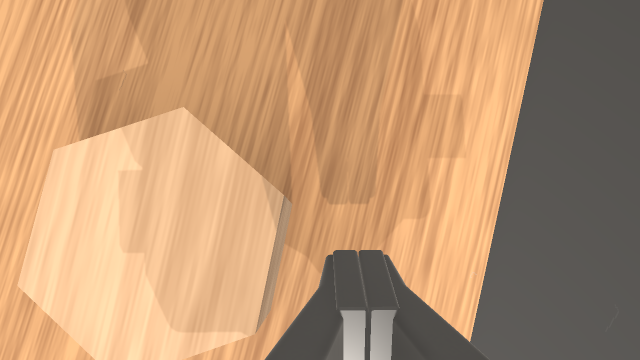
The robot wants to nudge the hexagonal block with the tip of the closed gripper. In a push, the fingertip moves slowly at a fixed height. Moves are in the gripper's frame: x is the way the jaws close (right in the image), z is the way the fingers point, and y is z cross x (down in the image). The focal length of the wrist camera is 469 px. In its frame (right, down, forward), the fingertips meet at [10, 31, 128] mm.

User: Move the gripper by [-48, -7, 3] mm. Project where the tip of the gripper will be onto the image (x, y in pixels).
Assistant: [182, 263]

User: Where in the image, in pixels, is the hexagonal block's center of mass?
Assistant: [174, 239]

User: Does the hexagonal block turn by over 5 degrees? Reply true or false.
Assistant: true

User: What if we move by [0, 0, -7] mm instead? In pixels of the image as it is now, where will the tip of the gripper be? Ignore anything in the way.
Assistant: [359, 307]

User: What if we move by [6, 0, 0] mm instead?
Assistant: [379, 292]
